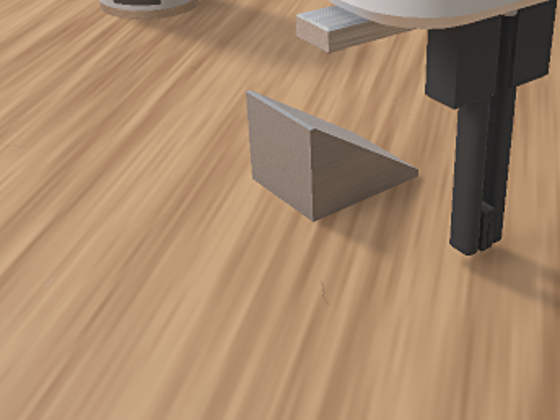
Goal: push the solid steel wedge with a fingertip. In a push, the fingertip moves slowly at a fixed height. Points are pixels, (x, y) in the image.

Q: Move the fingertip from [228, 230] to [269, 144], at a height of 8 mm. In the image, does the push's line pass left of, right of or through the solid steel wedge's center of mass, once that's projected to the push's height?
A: Left of it

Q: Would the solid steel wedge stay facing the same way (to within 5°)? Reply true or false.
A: false
